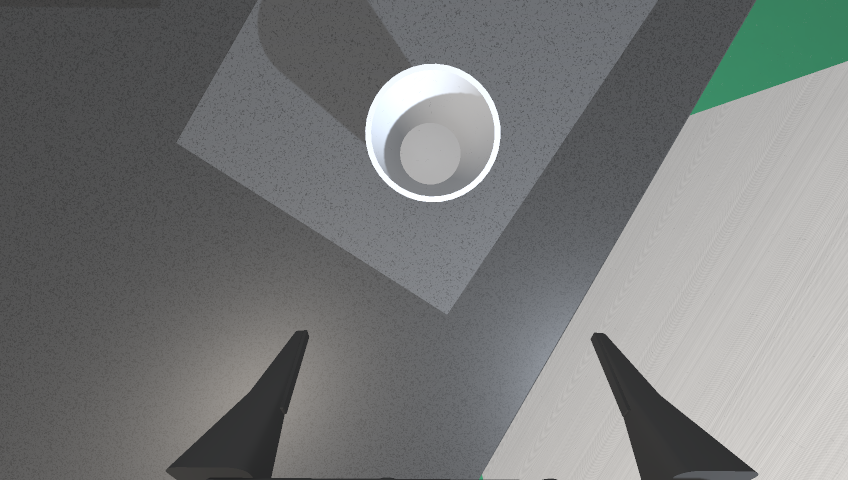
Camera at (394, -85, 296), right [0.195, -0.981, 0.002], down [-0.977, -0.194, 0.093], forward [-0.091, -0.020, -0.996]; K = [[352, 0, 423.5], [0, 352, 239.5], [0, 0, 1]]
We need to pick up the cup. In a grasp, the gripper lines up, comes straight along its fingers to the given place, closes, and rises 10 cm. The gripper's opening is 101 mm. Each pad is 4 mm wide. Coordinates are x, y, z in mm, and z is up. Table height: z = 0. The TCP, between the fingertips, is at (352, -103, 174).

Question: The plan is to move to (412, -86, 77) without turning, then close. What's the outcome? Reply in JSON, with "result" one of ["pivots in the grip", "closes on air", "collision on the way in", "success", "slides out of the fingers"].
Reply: {"result": "slides out of the fingers"}
